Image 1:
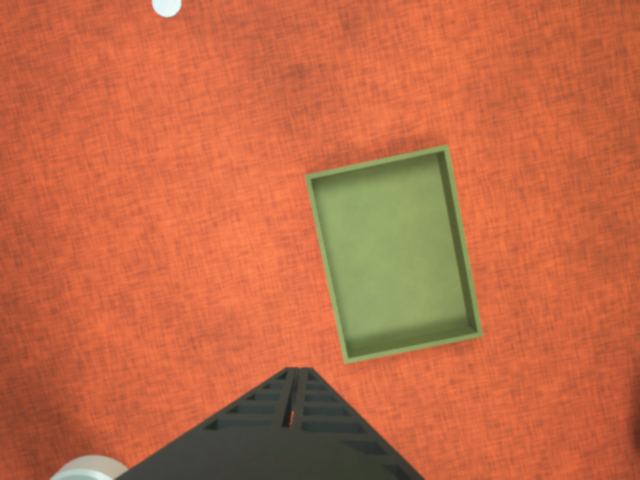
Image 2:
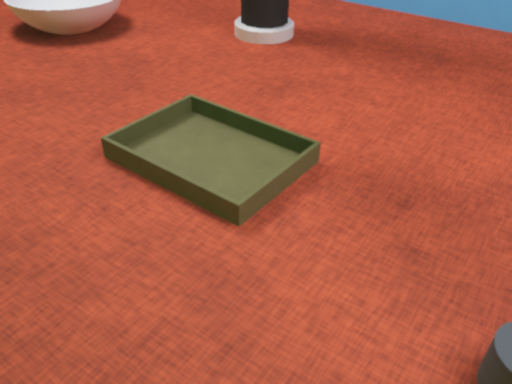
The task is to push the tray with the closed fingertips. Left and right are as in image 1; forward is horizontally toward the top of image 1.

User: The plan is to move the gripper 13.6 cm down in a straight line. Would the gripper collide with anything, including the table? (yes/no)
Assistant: no
